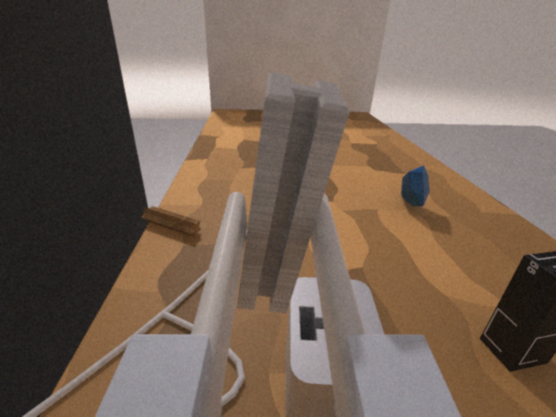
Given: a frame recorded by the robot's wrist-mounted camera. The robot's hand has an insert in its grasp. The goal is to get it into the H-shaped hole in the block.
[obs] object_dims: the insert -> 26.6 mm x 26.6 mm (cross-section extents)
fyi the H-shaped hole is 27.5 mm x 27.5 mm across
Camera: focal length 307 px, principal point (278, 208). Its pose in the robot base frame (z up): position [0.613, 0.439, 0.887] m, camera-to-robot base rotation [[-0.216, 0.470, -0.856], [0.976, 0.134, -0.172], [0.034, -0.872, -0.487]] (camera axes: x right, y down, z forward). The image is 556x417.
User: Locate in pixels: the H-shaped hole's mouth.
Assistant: (320, 322)
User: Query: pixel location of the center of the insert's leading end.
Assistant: (262, 291)
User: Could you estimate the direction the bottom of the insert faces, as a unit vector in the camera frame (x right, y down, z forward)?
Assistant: [-0.16, 0.78, 0.61]
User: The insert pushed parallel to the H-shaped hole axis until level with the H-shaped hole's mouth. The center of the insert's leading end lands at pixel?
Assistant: (262, 340)
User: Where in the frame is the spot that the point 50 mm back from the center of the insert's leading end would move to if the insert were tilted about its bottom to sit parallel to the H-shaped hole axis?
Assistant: (263, 215)
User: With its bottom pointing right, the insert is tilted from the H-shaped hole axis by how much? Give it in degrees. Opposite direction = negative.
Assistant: -8
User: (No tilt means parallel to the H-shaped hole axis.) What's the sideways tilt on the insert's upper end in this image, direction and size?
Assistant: Right, 8°
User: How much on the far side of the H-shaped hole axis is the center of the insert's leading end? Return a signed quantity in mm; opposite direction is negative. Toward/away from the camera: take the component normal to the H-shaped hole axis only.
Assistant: -19
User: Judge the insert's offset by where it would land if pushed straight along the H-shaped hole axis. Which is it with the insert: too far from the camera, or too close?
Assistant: Too close to the camera, 19 mm.
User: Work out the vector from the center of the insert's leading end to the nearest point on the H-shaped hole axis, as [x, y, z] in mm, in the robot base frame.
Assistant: [-22.7, 34.8, 0.0]
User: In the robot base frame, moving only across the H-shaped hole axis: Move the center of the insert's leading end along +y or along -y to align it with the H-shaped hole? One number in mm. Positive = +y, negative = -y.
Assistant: 35
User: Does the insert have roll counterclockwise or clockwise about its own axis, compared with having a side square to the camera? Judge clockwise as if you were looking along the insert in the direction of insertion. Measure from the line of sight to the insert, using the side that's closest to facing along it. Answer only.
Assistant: counterclockwise
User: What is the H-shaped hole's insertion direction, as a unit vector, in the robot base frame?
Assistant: [0.00, 0.00, -1.00]
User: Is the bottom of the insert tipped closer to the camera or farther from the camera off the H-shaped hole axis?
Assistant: farther
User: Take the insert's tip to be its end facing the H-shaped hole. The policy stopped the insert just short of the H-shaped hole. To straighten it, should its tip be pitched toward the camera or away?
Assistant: Its tip should be pitched toward the camera.
